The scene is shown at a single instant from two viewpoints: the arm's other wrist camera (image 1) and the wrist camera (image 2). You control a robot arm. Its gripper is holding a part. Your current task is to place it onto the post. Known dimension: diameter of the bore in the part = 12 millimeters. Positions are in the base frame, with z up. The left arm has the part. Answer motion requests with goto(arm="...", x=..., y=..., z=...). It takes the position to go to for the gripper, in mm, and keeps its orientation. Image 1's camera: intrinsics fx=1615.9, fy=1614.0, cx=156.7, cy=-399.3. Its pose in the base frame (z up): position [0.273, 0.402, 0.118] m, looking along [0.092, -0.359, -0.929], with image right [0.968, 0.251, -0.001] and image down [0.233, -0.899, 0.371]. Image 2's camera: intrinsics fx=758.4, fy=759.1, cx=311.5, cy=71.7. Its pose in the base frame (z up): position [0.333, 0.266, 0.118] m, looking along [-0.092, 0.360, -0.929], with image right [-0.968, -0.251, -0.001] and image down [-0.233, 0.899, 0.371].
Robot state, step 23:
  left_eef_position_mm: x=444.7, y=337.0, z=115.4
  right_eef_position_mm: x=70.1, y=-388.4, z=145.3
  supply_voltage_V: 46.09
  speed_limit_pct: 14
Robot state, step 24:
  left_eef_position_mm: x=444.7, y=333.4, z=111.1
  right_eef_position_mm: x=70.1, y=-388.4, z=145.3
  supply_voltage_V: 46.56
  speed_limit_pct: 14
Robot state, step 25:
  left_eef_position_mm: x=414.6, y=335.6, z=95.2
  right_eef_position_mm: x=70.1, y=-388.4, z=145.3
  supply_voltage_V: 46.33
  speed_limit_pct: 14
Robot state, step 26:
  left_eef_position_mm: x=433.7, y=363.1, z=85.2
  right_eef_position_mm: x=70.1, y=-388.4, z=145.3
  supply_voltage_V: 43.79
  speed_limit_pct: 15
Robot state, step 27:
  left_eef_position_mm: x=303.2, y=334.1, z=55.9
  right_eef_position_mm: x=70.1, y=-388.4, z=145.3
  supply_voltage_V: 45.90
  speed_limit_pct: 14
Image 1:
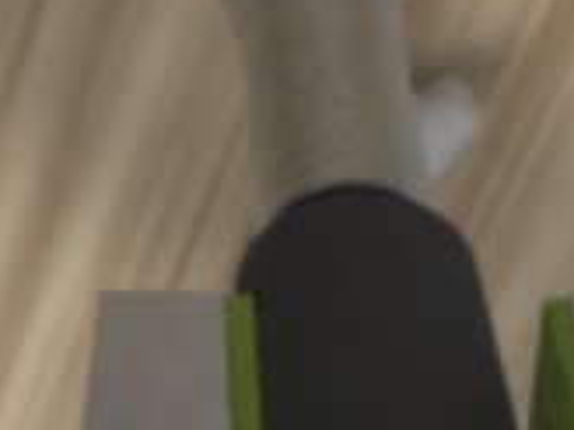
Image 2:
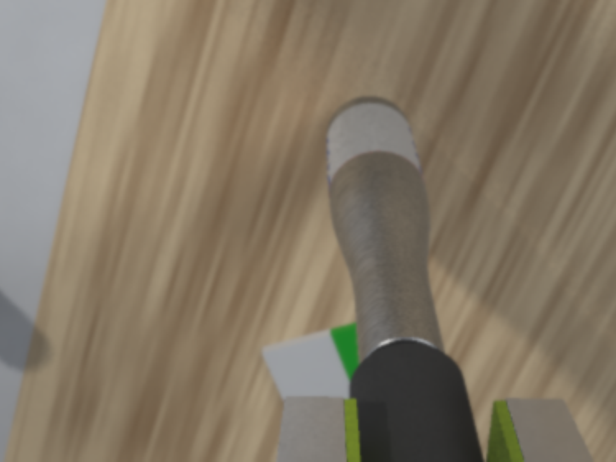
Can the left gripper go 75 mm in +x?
goto(arm="left", x=378.2, y=334.1, z=55.9)

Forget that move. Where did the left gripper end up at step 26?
x=433.7, y=363.1, z=85.2

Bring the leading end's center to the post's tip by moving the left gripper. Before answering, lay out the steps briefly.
Now at x=303.2, y=334.1, z=55.9
Move by x=0.0, y=0.0, z=-2.4
x: 303.2 + 0.0 = 303.2
y: 334.1 + 0.0 = 334.1
z: 55.9 - 2.4 = 53.5
Answer: goto(arm="left", x=303.2, y=334.1, z=53.5)
